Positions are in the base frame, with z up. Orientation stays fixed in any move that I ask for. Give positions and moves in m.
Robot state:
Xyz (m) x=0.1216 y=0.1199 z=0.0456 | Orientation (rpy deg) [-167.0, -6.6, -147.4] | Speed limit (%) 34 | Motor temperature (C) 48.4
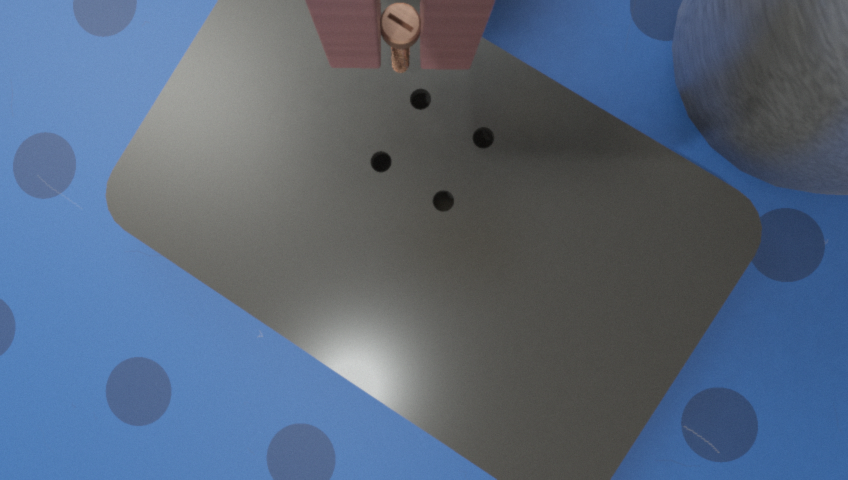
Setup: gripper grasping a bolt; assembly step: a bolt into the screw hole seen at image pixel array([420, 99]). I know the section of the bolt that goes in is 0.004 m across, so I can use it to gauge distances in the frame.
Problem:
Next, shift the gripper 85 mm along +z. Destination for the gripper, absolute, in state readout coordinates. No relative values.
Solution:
x=0.1216 y=0.1199 z=0.1306
